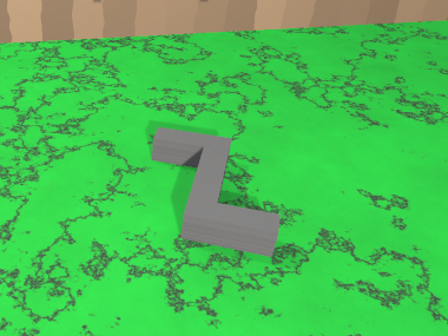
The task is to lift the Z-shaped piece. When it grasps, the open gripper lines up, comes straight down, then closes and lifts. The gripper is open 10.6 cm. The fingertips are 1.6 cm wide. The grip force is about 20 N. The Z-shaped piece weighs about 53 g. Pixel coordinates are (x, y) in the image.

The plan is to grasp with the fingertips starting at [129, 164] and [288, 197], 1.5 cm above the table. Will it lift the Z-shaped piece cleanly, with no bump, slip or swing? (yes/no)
yes
